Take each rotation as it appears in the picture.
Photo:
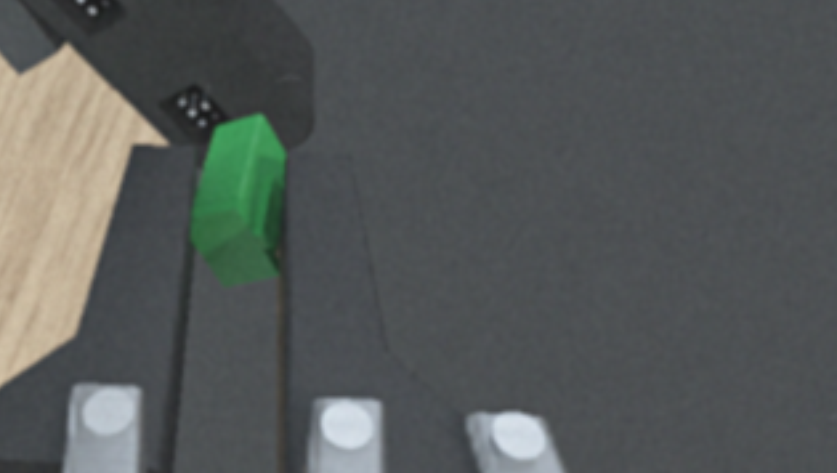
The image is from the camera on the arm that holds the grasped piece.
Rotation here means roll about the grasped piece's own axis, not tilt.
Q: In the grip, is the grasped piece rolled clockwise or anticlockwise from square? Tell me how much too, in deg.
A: 29° anticlockwise
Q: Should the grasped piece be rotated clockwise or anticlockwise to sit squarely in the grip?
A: clockwise
